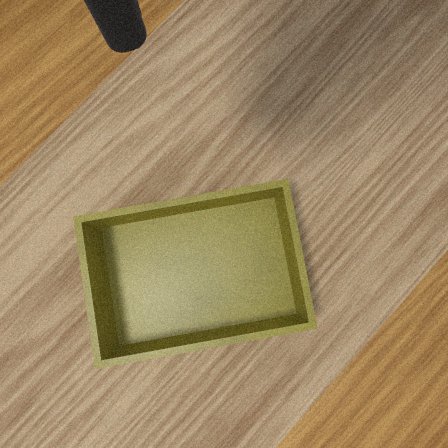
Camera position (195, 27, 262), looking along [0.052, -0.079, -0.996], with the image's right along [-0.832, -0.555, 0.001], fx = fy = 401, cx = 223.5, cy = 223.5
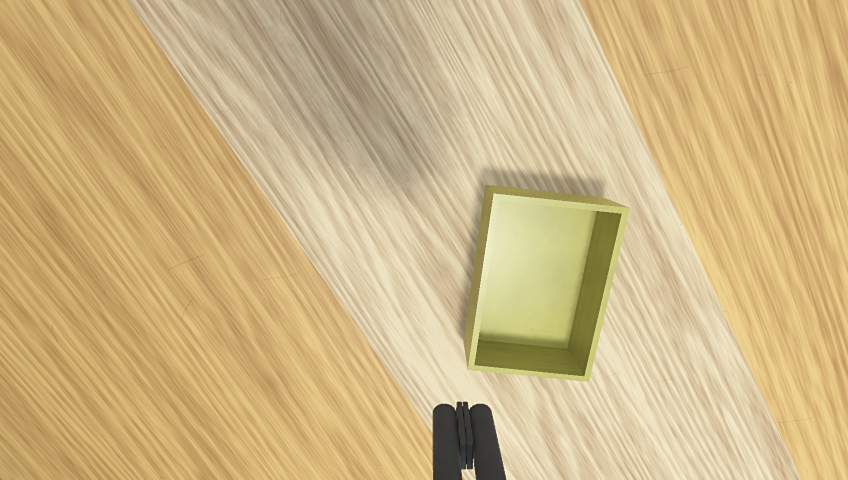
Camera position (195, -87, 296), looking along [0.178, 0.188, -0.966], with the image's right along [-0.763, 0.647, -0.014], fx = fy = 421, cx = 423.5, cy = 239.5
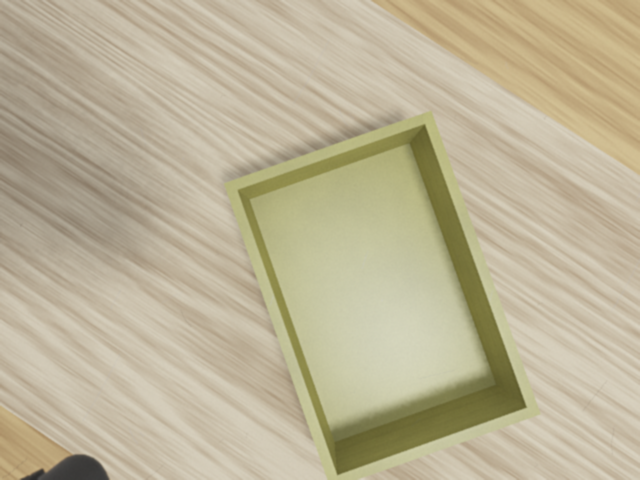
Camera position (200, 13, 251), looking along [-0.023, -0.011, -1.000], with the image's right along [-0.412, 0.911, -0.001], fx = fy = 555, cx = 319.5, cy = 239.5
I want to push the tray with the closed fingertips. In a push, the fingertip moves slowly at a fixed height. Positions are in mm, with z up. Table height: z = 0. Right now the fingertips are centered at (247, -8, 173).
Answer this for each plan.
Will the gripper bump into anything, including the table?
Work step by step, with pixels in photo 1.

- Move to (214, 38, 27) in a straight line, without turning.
Path of the gripper's tip: (120, 14) to (186, 259)
Height above the table: 173 mm to 27 mm
Nothing is in the way.
Answer: No.
